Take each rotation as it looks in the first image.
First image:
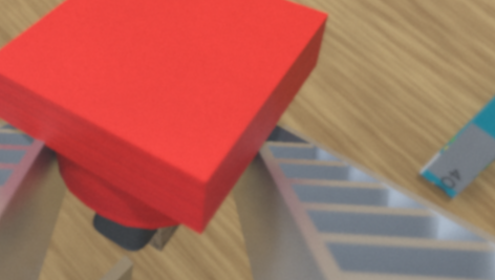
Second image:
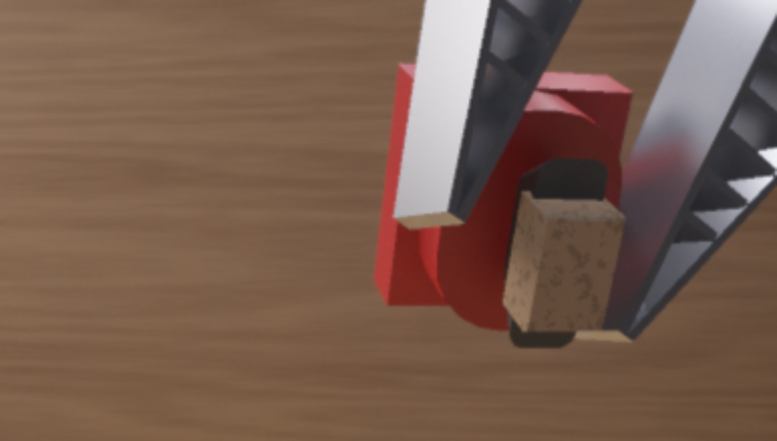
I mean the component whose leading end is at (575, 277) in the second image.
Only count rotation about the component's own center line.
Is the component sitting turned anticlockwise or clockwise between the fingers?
Clockwise
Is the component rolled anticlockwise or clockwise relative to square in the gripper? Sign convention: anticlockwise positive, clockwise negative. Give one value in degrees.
-32
